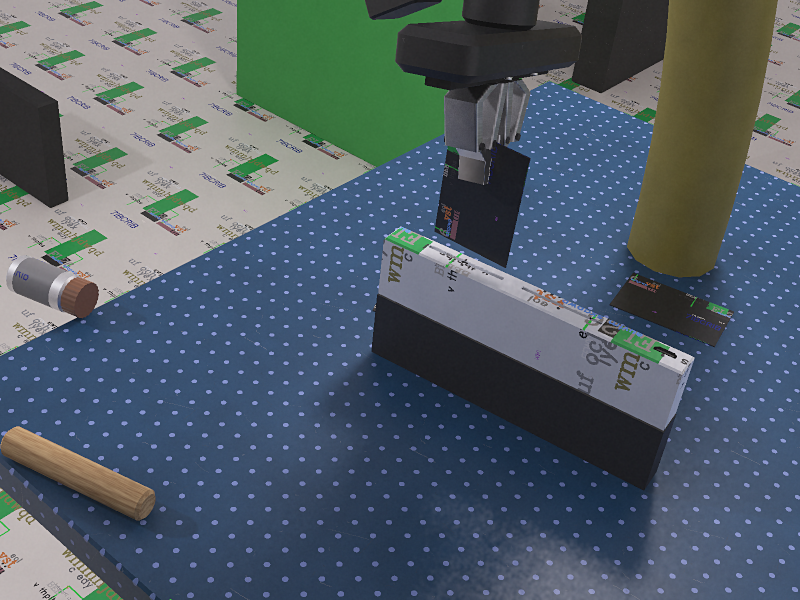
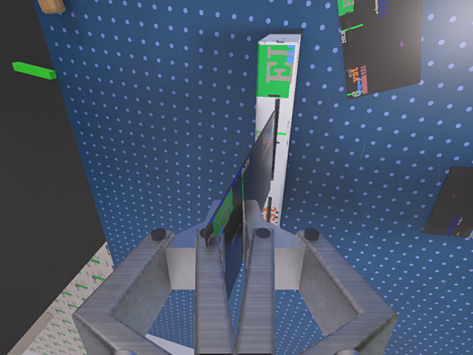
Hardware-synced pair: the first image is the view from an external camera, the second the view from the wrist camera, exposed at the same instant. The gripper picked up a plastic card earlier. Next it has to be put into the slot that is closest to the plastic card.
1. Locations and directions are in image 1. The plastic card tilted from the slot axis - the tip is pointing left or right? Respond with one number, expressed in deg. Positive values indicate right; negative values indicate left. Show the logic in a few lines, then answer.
Tip at (469, 249)
50 mm back along its center line: (481, 188)
If it were straight, that would be at (480, 182)
The difference has a component of 1.6 px right
At about 1.64 px/mm, that's 1.6 / 1.64 = 1.0 mm
Its tail end leans asin(1.0 / 50) = 1° that way, so its tip points left
Final answer: -1
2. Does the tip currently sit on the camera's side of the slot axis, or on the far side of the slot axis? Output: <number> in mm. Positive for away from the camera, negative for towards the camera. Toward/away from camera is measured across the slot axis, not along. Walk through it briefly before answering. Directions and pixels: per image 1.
Image 1: tip at (469, 249), slot at (465, 262)
Image 2: tip at (271, 153), slot at (274, 144)
Let g be the gap along the axis, d the offset away from image 1's camera, and s the offset to the right in image 1
s ≈ 1.3 mm
In image 1 it looks 8.3 mm out along the axis: 0.83 g + 0.56 d = 8.3
In image 2 it looks 6.0 mm out along the axis: 0.44 g - 0.52 d + 0.73 s = 6.0
Solving: g = 10.5 mm, d = -0.8 mm
Final answer: -0.8
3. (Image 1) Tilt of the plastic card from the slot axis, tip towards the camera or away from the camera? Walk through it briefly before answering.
Tip at (469, 249)
50 mm back along its center line: (481, 188)
If it were straight, that would be at (480, 182)
The difference has a component of 5.1 px towards the camera
At about 0.83 px/mm, that's 5.1 / 0.83 = 6.1 mm
Its tail end leans asin(6.1 / 50) = 7° that way, so its tip points away from the camera
Final answer: Away
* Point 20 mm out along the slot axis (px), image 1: (469, 236)
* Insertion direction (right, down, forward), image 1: [-0.10, 0.80, 0.60]
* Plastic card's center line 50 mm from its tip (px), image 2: (246, 212)
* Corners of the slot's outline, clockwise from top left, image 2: (275, 98), (279, 98), (273, 181), (269, 180)
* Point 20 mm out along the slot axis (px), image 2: (270, 159)
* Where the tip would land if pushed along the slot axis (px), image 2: (273, 146)
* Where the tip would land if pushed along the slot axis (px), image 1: (467, 262)
